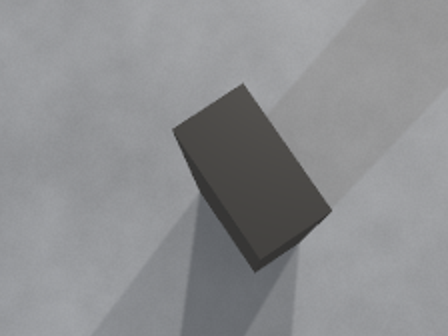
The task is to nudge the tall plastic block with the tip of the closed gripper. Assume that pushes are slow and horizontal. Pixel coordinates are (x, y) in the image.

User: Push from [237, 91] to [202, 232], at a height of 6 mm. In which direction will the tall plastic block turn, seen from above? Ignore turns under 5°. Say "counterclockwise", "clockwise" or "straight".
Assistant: counterclockwise
